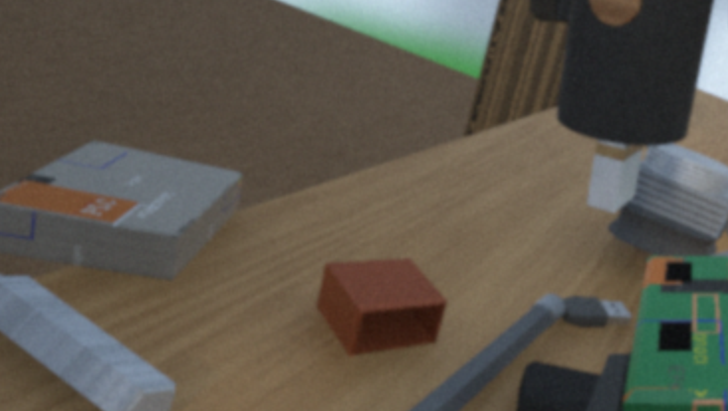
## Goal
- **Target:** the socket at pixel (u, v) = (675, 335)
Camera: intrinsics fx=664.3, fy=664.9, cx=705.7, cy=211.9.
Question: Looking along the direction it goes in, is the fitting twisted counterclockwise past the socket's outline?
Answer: No.
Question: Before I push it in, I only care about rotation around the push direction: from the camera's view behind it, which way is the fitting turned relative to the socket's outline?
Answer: Clockwise
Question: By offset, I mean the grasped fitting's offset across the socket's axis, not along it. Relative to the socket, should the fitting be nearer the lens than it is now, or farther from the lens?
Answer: Farther
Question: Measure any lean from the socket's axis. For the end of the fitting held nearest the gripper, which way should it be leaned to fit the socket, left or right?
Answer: left
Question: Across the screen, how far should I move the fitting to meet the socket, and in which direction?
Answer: 11.8 mm to the right
